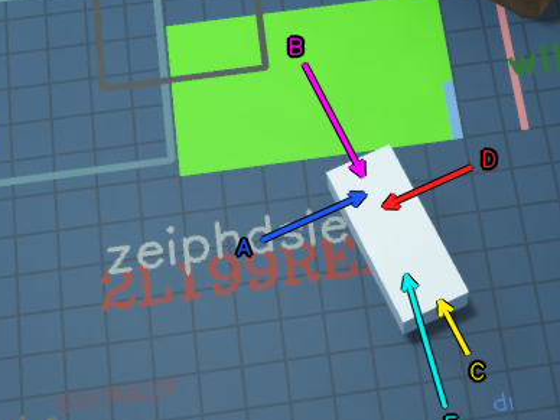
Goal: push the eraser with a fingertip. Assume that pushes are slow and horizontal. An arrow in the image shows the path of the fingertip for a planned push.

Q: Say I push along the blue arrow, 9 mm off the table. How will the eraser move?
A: It slides, and turns clockwise by about 35° (seen from above).
